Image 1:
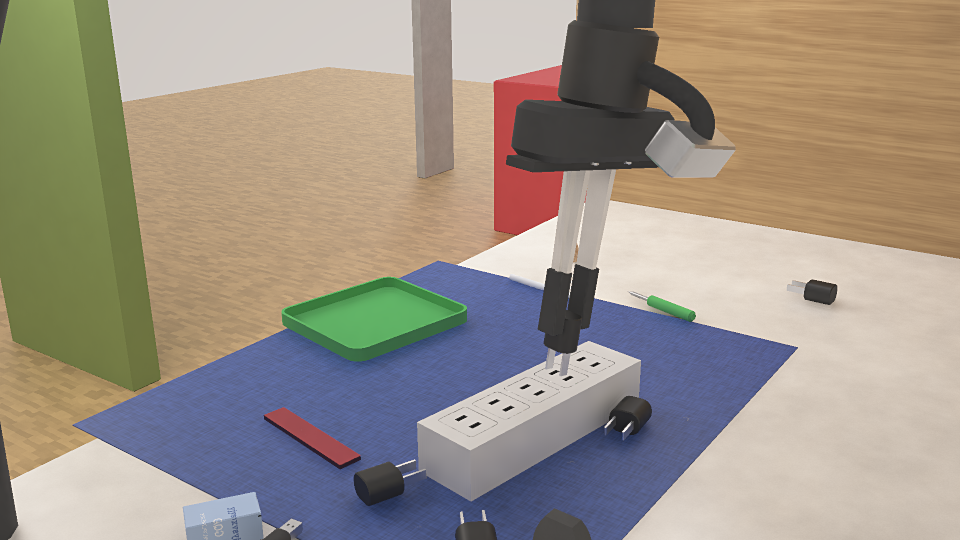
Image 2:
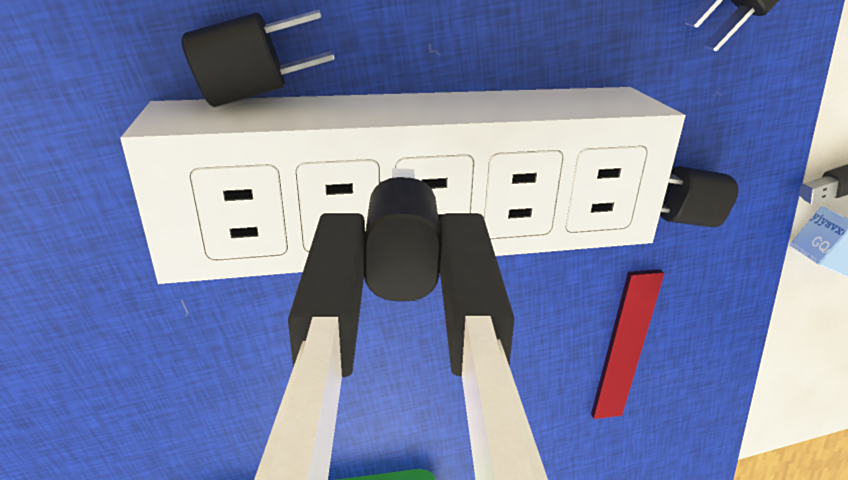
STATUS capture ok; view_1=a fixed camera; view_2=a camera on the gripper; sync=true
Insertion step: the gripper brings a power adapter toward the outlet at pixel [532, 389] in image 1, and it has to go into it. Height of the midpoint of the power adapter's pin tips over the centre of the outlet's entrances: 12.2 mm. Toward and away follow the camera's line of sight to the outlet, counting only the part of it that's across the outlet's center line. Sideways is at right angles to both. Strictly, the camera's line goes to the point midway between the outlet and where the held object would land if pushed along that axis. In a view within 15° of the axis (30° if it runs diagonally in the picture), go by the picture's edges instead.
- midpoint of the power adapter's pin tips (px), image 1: (555, 372)
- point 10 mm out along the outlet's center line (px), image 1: (532, 376)
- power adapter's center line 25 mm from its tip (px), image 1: (561, 337)
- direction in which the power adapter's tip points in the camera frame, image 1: [-0.13, 0.95, 0.27]
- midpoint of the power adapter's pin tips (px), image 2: (402, 191)
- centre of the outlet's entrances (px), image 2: (434, 201)
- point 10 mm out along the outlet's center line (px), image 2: (440, 215)
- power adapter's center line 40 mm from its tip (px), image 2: (402, 258)
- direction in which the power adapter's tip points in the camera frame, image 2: [-0.03, -0.46, 0.89]
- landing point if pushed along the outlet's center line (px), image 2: (396, 174)
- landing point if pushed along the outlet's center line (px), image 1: (555, 388)
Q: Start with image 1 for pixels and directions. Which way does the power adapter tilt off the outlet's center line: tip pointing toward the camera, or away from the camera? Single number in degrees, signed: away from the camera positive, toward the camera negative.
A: -5
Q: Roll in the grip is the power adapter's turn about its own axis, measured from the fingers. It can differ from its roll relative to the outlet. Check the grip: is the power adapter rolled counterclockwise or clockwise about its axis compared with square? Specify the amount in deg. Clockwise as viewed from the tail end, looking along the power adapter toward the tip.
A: clockwise, 2°
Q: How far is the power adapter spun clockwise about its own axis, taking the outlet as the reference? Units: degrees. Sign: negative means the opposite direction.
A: 2
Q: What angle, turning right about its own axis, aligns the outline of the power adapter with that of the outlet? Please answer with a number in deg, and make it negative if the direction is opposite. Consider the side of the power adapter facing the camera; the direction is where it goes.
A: 2
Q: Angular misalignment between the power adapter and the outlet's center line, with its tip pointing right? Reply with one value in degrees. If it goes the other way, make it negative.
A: -8
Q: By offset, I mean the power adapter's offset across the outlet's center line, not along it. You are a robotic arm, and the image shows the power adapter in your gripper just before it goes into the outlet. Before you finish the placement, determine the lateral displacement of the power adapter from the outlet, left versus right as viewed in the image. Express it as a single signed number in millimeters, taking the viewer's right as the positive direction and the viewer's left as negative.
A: +16 mm
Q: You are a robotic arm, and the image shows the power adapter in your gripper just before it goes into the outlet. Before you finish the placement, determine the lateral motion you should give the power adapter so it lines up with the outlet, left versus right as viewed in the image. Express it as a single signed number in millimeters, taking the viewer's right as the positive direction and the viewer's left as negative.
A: -16 mm
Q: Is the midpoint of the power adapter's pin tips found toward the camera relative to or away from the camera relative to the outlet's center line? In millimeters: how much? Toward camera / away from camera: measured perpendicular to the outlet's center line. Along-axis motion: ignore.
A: away, 3 mm
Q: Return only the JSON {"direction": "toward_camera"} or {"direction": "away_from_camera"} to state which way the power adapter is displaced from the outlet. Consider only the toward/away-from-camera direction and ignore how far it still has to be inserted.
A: {"direction": "away_from_camera"}
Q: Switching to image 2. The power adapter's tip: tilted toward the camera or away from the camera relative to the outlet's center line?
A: away
